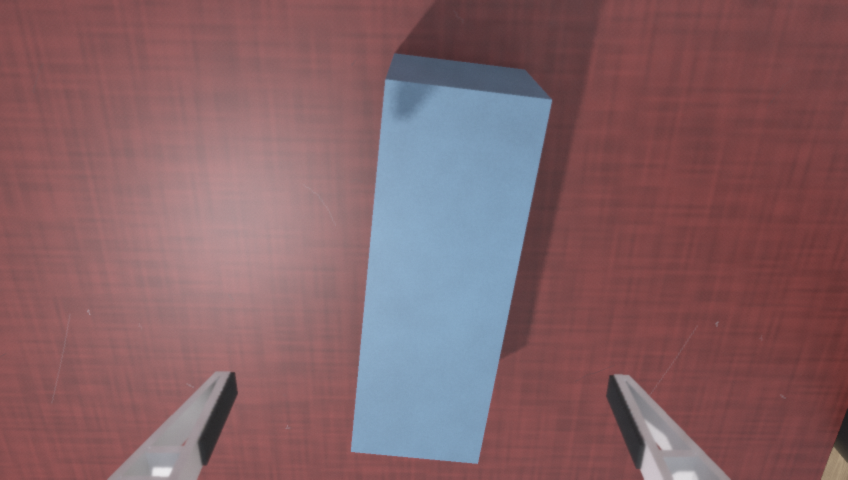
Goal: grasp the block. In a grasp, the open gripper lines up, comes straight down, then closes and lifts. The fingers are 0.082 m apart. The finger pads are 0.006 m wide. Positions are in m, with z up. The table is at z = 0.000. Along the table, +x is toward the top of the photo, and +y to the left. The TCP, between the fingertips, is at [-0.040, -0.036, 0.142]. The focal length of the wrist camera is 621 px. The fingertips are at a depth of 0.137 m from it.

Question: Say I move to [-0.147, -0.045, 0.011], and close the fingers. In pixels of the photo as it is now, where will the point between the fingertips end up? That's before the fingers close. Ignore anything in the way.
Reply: [441, 395]

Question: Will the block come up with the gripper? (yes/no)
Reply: no

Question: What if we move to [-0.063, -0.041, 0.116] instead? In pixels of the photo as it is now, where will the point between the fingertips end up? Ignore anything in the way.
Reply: [441, 391]
